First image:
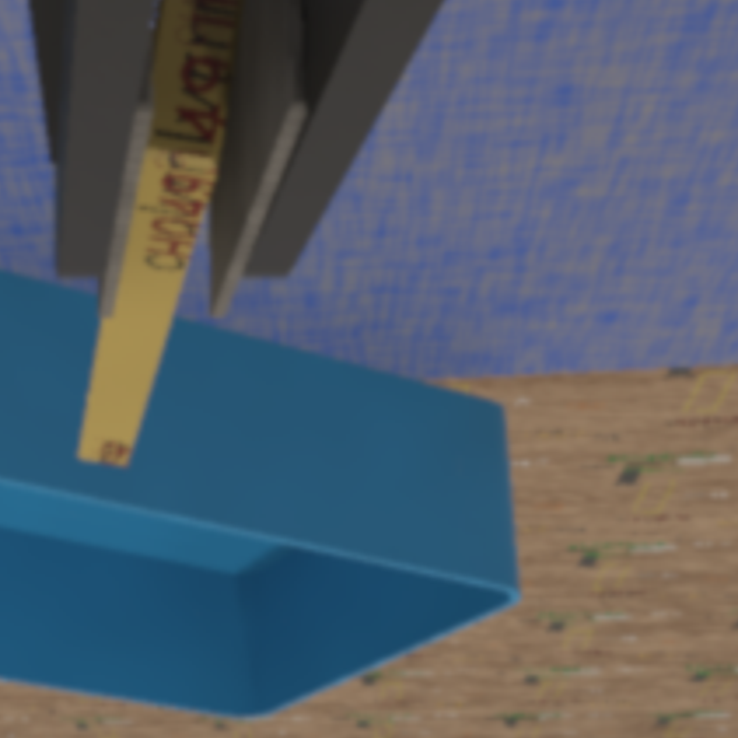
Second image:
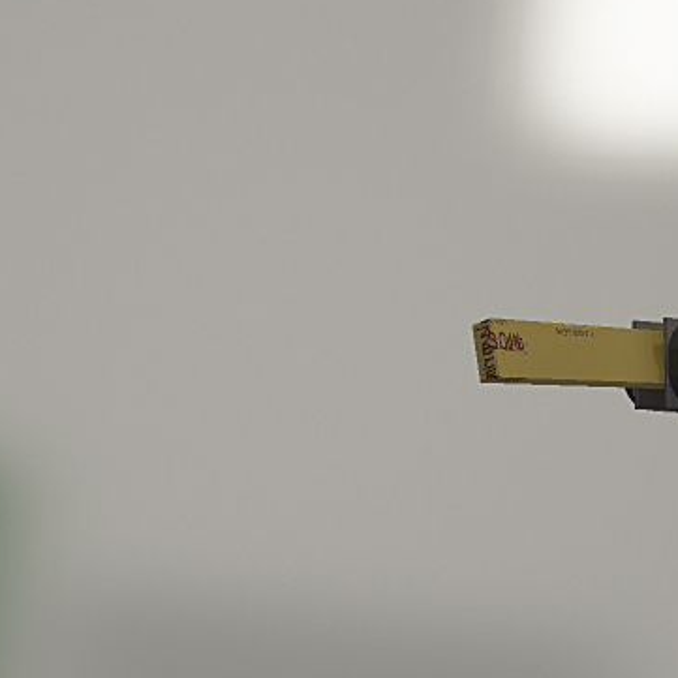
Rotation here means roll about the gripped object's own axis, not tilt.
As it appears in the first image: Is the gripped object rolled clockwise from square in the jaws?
Yes

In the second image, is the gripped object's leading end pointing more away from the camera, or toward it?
Toward

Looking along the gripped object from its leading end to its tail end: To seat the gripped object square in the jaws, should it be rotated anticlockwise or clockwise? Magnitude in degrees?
Clockwise, 9.9°

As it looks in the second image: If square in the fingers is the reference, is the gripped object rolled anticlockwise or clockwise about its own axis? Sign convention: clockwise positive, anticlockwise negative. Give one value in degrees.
-9.9
